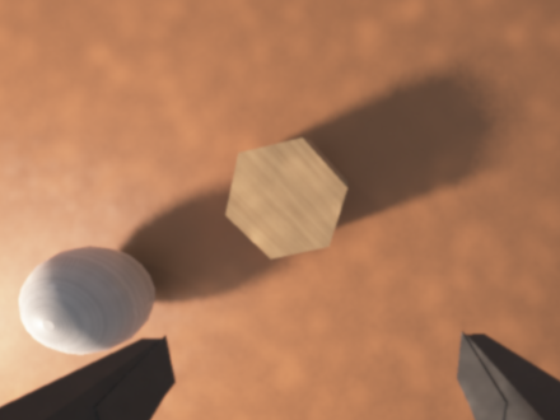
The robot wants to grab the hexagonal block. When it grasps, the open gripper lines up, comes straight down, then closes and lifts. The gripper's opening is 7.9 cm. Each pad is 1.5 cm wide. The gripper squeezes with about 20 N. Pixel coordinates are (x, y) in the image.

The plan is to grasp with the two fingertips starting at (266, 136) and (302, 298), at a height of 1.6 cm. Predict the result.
It's held firmly, and lifts cleanly.
